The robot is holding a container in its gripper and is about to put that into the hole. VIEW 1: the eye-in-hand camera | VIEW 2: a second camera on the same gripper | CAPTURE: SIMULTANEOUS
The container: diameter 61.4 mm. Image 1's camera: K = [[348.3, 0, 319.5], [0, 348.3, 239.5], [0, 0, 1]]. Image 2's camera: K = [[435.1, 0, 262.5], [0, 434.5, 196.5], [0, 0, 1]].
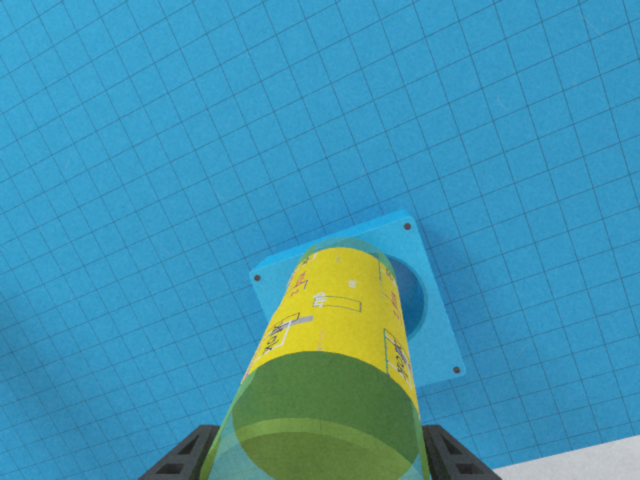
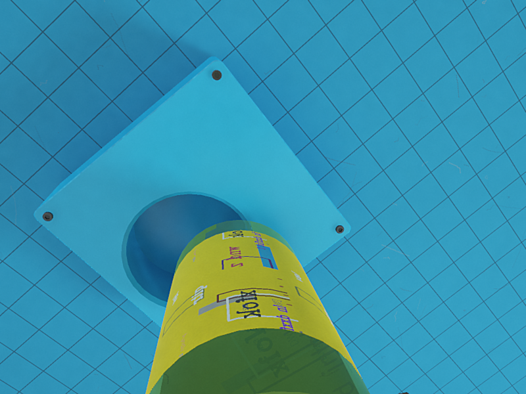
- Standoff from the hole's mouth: 10.5 mm
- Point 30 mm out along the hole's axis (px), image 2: (190, 285)
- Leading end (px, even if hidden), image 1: (344, 283)
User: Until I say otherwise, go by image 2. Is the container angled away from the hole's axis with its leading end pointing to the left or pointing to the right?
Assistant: Right
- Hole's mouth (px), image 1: (374, 303)
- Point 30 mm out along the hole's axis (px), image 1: (375, 324)
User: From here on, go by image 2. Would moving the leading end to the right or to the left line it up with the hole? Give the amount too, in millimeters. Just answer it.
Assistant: 22.2 mm left
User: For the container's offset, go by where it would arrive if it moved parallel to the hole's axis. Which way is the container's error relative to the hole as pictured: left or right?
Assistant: Right
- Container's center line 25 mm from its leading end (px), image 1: (341, 304)
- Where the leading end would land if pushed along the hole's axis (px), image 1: (345, 278)
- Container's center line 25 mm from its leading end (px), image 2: (240, 301)
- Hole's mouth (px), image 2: (190, 254)
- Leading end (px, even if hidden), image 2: (237, 279)
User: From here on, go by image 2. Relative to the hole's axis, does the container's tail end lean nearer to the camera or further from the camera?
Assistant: Nearer
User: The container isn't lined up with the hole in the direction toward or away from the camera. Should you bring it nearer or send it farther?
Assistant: Nearer
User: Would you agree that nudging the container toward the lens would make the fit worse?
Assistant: No
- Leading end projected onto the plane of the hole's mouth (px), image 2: (235, 268)
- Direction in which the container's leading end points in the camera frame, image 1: [0.13, -0.34, 0.93]
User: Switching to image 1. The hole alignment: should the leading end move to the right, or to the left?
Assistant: Right
